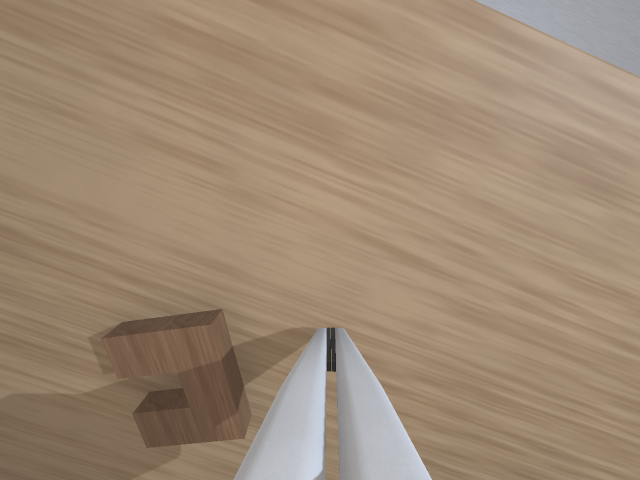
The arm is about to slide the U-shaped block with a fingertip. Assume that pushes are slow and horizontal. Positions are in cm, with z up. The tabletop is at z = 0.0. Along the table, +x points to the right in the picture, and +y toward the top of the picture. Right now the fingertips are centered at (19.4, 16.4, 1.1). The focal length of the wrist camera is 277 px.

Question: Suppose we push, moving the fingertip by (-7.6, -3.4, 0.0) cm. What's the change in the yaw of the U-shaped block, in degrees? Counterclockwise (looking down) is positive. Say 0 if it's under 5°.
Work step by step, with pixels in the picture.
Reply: The push goes from (330, 332) to (196, 381).
In the picture, it goes mostly left.
The center of mass is at (188, 379). Projected to the push's height, it's at (185, 383).
The push's line passes through the center of mass.
Pushing left, through the center of mass, slides it with almost no turn.
Answer: 0
